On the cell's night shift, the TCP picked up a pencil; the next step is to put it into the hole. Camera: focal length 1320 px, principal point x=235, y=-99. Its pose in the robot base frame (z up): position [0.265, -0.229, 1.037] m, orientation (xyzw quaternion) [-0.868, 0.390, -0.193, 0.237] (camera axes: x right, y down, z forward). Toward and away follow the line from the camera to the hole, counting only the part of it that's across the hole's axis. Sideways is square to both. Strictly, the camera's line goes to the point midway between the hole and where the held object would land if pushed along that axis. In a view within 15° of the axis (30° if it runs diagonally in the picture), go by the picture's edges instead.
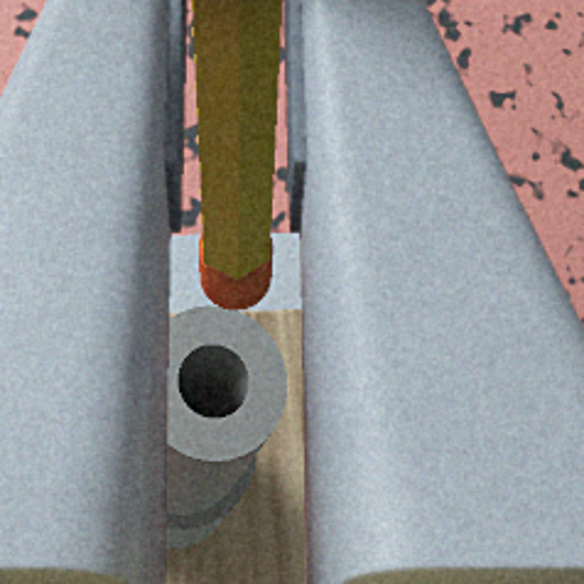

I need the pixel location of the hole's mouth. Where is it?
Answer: x=213, y=380

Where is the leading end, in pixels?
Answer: x=235, y=278

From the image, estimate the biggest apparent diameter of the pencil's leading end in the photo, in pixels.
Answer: 55

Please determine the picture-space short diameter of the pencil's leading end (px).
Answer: 52

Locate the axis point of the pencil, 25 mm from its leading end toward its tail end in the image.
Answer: x=235, y=183

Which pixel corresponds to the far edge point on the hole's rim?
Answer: x=228, y=348

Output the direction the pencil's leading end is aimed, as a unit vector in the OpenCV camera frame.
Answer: [0.00, 0.62, 0.78]

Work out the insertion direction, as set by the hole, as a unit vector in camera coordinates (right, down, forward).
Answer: [-0.15, 0.56, 0.81]

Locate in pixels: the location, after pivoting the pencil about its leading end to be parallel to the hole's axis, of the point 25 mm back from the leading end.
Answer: x=271, y=199

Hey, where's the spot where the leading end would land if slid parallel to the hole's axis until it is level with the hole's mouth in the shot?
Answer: x=209, y=335

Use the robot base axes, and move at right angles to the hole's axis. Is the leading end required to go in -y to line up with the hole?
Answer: Yes

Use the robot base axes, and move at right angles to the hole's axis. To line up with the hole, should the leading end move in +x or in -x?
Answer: -x

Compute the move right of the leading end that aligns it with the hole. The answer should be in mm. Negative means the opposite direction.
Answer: 3.0

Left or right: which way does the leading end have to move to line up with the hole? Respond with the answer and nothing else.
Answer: Right

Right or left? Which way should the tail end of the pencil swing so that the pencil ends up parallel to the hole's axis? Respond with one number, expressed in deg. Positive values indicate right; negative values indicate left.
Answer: 9

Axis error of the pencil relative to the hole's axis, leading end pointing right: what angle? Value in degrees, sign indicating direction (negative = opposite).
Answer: 9

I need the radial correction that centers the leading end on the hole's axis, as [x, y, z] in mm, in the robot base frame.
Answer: [-4.2, -4.1, 0.0]

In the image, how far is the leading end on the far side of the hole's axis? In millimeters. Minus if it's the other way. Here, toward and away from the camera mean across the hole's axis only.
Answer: 5.1

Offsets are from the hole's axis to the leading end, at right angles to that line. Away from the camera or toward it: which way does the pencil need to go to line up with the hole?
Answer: toward

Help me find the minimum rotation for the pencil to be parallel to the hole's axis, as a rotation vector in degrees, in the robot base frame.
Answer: [9, 2, 0]
